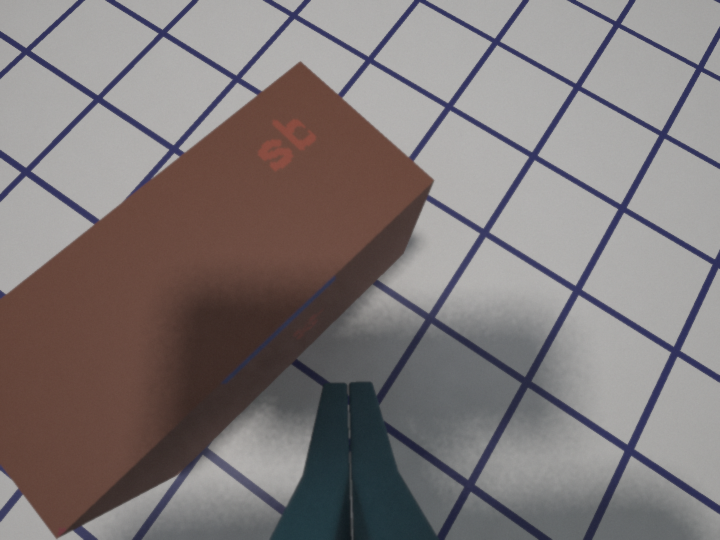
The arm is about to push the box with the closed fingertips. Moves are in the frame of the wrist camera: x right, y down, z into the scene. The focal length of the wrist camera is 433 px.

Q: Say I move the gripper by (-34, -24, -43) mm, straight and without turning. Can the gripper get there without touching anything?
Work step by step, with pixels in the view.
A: Path of the gripper's tip: (348, 417) to (31, 334)
Height above the table: 13 mm to 60 mm
After 18 mm, a finger hits the box at (261, 363).
Answer: No

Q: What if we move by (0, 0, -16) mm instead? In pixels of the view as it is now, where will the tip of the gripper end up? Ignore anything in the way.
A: (346, 448)

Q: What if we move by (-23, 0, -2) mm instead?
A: (237, 421)
